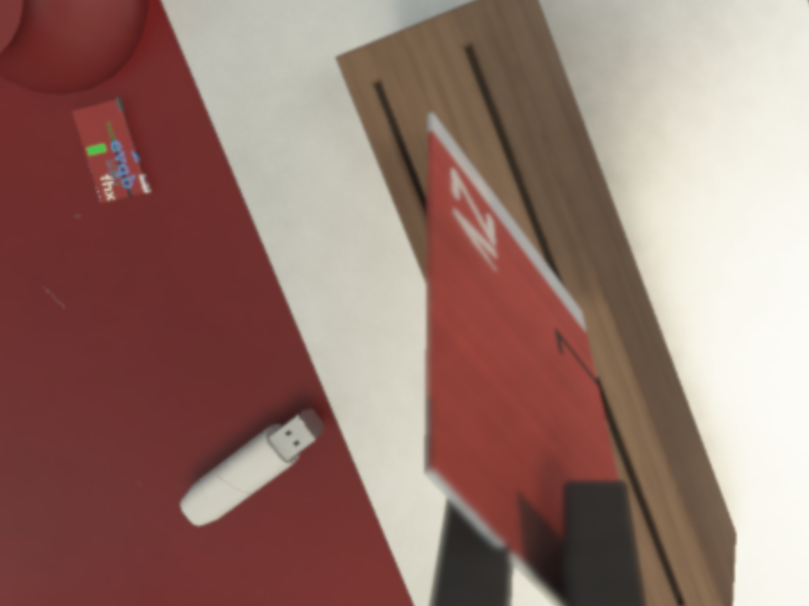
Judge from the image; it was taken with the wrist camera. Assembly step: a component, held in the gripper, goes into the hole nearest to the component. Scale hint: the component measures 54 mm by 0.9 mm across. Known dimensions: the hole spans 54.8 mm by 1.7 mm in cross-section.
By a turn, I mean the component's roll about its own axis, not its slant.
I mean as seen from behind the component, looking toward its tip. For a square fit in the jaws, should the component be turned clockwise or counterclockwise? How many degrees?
clockwise, 31.2°

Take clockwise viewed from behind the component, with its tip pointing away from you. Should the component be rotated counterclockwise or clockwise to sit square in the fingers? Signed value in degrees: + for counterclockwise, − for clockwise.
-31.2
